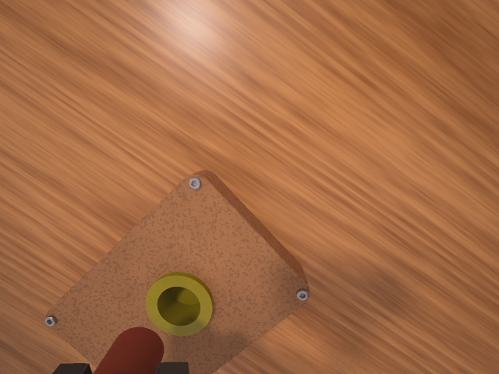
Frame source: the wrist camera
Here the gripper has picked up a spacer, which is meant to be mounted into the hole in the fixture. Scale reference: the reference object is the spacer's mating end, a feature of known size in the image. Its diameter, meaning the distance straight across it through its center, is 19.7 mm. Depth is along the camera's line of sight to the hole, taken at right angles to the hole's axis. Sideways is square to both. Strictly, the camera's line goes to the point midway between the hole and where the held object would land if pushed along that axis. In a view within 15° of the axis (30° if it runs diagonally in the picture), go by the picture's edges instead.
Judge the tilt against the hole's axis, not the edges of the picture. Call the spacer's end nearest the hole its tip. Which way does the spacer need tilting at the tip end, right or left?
Right

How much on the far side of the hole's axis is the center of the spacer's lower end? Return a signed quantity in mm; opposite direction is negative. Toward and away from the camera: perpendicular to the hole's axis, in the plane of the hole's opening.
-2.6

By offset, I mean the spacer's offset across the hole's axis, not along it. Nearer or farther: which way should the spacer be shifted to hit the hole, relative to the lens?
Farther

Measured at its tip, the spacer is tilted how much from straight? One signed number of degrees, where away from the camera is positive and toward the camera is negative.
+9°

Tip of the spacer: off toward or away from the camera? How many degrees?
Away, 9°
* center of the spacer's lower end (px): [138, 350]
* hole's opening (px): [178, 306]
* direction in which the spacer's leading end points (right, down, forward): [-0.09, -0.07, 0.99]
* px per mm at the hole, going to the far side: 1.7
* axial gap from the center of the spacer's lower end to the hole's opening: 33.0 mm
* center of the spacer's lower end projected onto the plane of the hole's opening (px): [170, 297]
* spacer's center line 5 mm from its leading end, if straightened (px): [131, 362]
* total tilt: 10 degrees
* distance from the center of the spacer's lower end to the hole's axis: 6.9 mm
